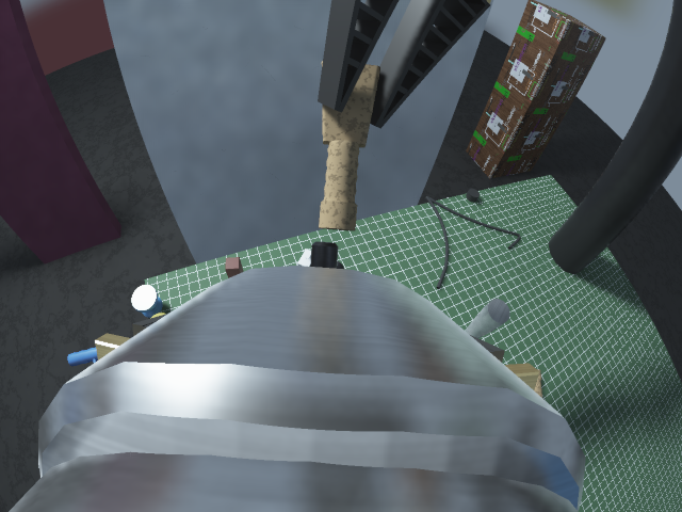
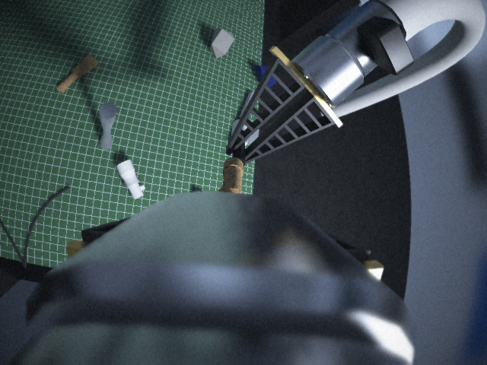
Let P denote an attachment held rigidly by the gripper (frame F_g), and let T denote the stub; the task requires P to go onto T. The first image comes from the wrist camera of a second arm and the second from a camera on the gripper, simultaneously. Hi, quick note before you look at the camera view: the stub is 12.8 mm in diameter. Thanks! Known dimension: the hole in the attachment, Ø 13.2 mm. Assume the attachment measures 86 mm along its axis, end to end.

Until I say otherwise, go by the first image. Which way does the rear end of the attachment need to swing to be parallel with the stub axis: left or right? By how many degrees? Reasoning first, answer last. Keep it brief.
Leading end at (336,229)
50 mm back along its center line: (345,129)
If it were straight, that would be at (345,129)
The difference has a component of 0.4 px right
At about 2.03 px/mm, that's 0.4 / 2.03 = 0.2 mm
Its rear end leans asin(0.2 / 50) = 0° that way
Final answer: 0 degrees
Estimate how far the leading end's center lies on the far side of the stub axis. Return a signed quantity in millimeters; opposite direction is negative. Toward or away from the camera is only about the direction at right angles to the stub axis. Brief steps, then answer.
The first image: leading end at (336,229), stub at (325,242)
The second image: leading end at (233,165), stub at (238,164)
Let g be the gap along the axis, d the offset away from the first image's camera, and s the offset to the right in the first image
s ≈ 5.0 mm
In the first image it looks 6.4 mm out along the axis: 1.0 g + 0.02 d = 6.4
In the second image it looks -4.4 mm across the axis (right is positive): -0.68 d - 0.73 s = -4.4
Solving: g = 6.4 mm, d = 1.1 mm
Final answer: 1.1
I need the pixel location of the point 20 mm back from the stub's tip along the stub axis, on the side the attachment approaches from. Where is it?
(328,200)
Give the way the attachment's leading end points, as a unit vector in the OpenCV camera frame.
[-0.08, 0.99, 0.06]
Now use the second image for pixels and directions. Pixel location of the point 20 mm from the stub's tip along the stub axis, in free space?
(237,176)
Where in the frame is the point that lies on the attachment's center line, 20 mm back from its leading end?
(232,178)
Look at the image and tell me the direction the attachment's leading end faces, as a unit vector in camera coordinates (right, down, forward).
[0.00, -0.60, 0.80]
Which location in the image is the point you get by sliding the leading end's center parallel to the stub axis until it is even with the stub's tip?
(233,161)
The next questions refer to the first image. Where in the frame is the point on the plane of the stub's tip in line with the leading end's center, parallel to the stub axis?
(335,242)
